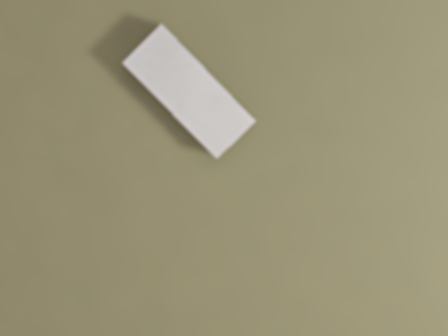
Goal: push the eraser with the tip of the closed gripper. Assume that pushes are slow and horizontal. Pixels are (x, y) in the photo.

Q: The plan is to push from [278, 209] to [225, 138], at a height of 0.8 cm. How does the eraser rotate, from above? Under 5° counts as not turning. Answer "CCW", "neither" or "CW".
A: neither

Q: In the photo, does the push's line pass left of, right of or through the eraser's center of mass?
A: Through it

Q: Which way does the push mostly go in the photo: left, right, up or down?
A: up
